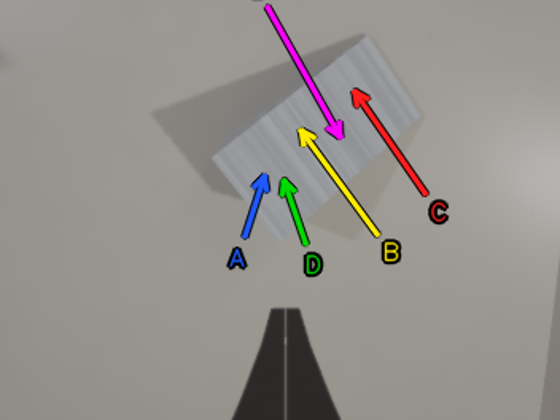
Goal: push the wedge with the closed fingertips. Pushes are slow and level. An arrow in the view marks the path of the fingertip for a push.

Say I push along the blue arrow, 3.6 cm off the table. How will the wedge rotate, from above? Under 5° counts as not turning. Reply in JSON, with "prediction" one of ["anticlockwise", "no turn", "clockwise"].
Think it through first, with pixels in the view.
The push goes from [245, 236] to [264, 176].
In the view, it goes mostly up.
The center of mass is at [302, 147]. Projected to the push's height, it's at [304, 156].
The push's line passes left of the center of mass.
Pushing up, left of the center of mass, turns it clockwise.
Answer: {"prediction": "clockwise"}
